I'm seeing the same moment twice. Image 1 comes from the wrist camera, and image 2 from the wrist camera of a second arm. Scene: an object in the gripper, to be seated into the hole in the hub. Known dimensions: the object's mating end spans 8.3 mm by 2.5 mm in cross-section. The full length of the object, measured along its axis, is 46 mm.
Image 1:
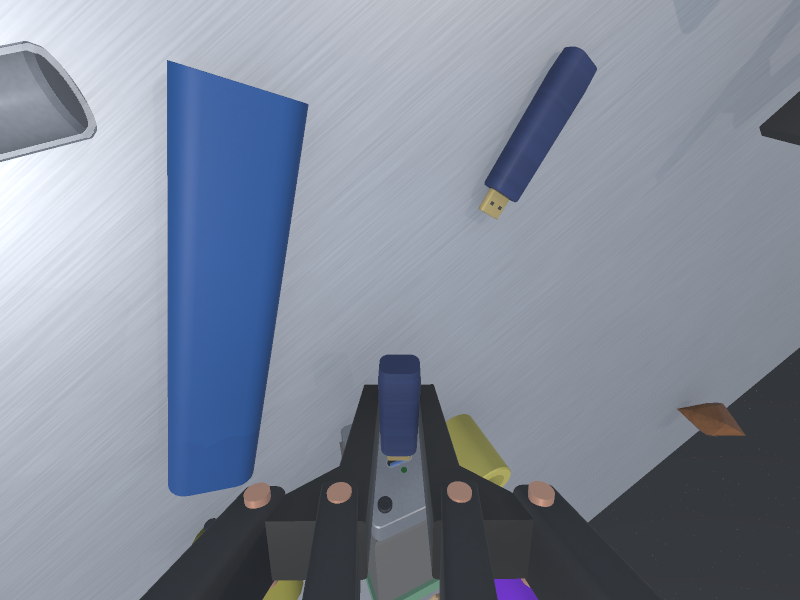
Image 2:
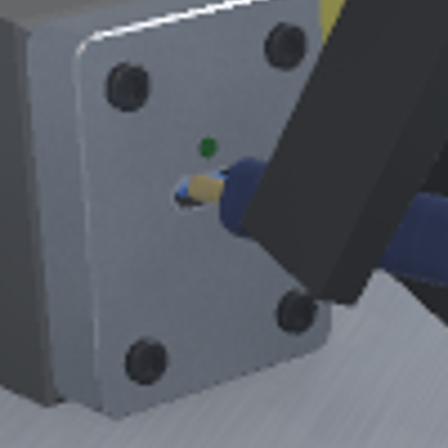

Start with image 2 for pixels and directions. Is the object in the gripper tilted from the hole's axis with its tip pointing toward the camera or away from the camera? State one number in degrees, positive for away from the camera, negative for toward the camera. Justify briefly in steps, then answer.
Tip at (217, 191)
30 mm back along its center line: (427, 238)
If it were straight, that would be at (423, 257)
The difference has a component of 2.1 px toward the camera
At about 7.68 px/mm, that's 2.1 / 7.68 = 0.3 mm
Its rear end leans asin(0.3 / 30) = 1° that way, so its tip points away from the camera
Answer: +1

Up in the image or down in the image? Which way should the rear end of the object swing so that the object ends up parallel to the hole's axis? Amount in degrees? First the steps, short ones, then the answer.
Tip at (217, 191)
30 mm back along its center line: (427, 238)
If it were straight, that would be at (423, 257)
The difference has a component of 20.0 px up in the image
At about 11.09 px/mm, that's 20.0 / 11.09 = 1.8 mm
Its rear end leans asin(1.8 / 30) = 3° that way, so its tip points down in the image
Answer: Down, 3 deg

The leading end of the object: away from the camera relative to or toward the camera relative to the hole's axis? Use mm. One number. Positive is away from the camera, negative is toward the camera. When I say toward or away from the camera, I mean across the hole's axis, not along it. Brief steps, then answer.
Image 2: tip at (217, 191), hole at (209, 188)
Image 1: tip at (398, 457), hole at (399, 459)
Let g be the gap along the axis, d the offset away from image 2's camera, and s the offset downward in image 2
s ≈ 0.0 mm
In image 2 it looks 0.9 mm out along the axis: 0.65 g + 0.76 d = 0.9
In image 1 it looks -0.1 mm across the axis (right is positive): -1.0 d + 0.06 s = -0.1
Solving: g = 1.3 mm, d = 0.1 mm
Answer: +0.1

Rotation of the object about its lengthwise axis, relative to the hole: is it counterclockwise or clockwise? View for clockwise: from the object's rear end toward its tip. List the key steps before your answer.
Across its tip, its midline runs from (215, 203) to (220, 179)
Matched to the hole, that would run from (218, 203) to (216, 179)
So it's rolled about 23° clockwise
Answer: Clockwise

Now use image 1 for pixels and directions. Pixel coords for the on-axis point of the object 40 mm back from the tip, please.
(399, 379)

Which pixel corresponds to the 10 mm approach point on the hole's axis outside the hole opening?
(399, 441)

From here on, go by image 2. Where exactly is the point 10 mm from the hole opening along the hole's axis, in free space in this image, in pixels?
(273, 209)

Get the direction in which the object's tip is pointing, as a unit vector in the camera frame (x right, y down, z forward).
[-0.62, -0.24, 0.74]

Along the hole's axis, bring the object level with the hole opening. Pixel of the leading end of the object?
(210, 188)

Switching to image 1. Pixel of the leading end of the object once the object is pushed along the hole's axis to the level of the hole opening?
(398, 459)
